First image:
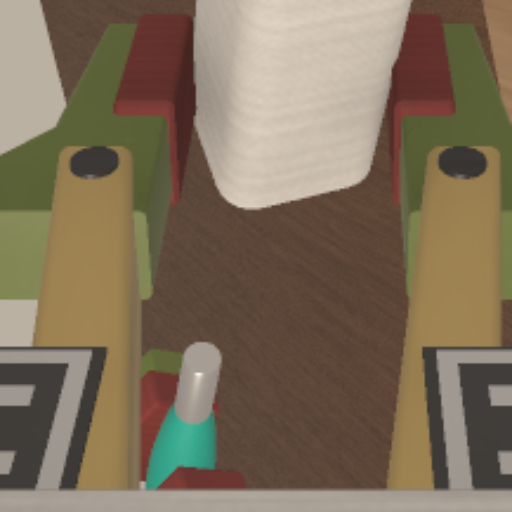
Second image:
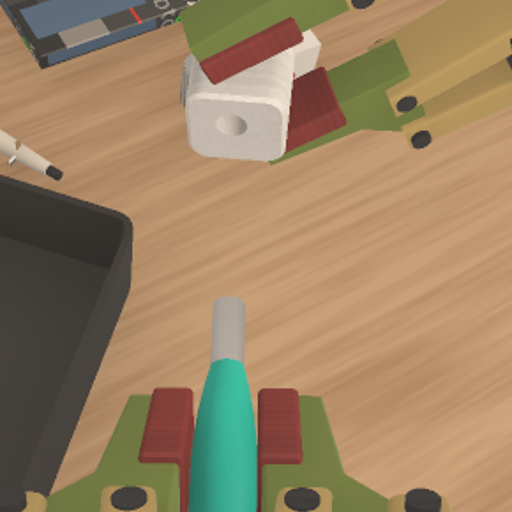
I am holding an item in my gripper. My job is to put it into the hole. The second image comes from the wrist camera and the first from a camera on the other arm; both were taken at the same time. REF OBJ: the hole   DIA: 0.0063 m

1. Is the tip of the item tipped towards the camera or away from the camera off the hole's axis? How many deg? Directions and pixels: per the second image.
5° away
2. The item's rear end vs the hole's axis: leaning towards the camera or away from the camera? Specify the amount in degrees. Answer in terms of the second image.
5° towards
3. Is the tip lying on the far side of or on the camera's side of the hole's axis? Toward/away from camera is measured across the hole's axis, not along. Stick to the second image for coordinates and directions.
Camera's side
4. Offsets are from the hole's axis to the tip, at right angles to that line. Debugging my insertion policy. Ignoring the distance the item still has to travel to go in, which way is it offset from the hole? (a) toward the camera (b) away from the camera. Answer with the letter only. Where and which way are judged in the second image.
a
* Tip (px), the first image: (202, 357)
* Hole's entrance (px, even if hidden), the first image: (263, 132)
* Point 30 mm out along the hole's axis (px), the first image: (244, 264)
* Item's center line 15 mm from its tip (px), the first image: (191, 417)
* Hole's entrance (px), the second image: (231, 125)
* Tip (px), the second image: (229, 304)
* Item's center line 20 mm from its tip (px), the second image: (225, 410)
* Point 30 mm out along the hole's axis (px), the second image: (213, 253)
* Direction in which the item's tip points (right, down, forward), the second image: [0.00, -0.83, 0.55]
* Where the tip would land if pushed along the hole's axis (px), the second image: (254, 105)
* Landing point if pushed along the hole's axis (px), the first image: (223, 174)
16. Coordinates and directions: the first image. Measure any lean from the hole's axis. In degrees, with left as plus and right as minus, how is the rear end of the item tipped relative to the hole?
+2°
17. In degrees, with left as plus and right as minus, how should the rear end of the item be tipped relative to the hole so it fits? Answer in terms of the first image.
-2°
